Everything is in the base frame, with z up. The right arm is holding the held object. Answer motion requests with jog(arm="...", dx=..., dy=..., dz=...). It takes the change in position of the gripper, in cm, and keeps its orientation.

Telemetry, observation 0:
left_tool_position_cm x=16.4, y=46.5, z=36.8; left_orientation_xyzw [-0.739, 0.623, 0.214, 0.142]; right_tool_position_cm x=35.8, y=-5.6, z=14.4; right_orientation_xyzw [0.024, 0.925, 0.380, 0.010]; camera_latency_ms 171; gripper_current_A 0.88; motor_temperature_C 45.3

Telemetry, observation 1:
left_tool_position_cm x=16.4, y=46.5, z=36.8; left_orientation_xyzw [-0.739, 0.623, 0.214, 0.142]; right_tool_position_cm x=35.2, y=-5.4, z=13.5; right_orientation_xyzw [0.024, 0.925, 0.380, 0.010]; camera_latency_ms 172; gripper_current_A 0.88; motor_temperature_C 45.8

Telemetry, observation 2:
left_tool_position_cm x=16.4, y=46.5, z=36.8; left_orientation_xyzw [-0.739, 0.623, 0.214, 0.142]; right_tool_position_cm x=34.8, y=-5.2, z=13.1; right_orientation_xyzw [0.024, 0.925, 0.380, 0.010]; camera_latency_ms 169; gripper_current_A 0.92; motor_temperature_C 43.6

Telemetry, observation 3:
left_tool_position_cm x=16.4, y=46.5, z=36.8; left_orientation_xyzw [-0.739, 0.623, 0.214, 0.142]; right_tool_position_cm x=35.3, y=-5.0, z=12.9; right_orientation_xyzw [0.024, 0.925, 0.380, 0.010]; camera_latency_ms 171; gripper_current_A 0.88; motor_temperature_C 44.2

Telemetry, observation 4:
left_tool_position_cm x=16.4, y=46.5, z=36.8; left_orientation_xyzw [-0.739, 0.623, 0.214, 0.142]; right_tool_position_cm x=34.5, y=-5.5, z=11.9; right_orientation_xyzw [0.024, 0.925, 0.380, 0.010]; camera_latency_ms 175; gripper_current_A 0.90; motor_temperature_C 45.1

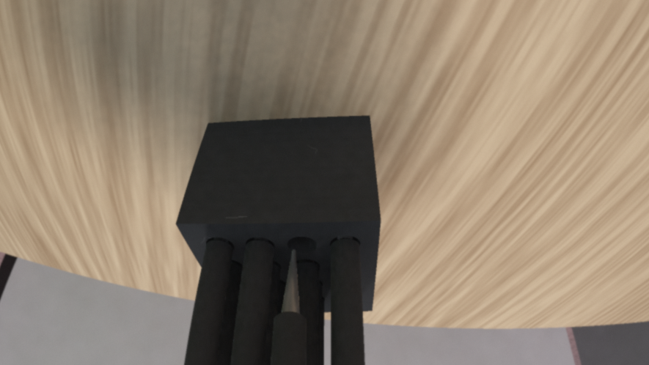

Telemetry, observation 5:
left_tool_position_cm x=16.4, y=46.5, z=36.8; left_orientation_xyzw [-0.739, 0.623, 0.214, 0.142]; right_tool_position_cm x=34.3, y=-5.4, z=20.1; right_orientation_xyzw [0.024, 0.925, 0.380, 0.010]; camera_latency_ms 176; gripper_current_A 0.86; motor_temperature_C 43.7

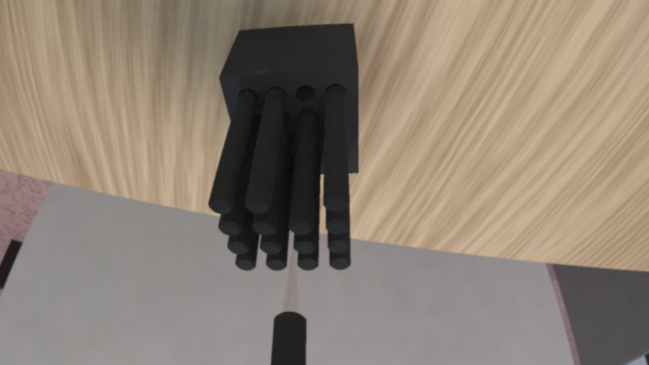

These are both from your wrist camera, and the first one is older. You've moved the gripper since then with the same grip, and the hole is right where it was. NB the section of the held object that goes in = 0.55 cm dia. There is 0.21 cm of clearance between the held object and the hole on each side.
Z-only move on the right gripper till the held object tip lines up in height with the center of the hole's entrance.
jog(arm="right", dx=0.0, dy=0.0, dz=-8.3)
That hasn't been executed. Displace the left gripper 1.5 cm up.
jog(arm="left", dx=0.0, dy=0.0, dz=1.5)
